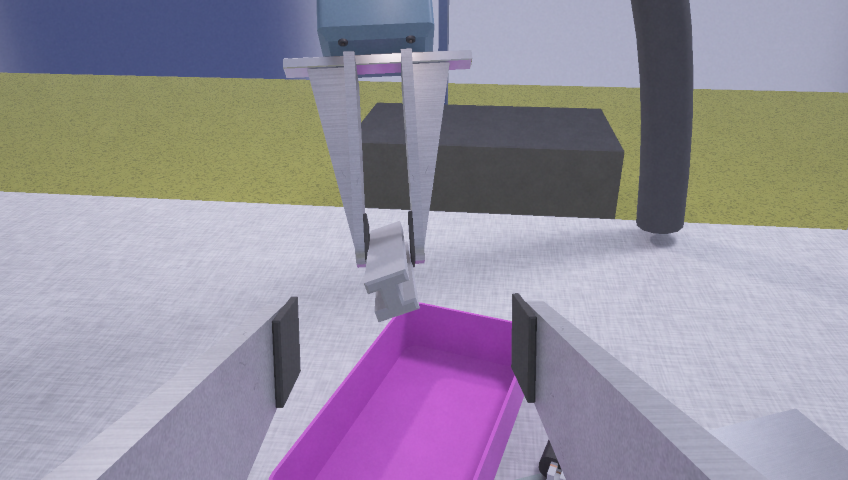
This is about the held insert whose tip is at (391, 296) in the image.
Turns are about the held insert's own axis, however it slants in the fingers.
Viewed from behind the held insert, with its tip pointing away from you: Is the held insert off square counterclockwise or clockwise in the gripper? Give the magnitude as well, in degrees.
Clockwise, 16 degrees
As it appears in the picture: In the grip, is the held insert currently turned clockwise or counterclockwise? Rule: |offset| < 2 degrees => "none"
Counterclockwise
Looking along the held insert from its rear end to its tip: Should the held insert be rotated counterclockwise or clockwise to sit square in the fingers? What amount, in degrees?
Counterclockwise, 16 degrees
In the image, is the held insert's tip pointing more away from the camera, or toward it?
Toward
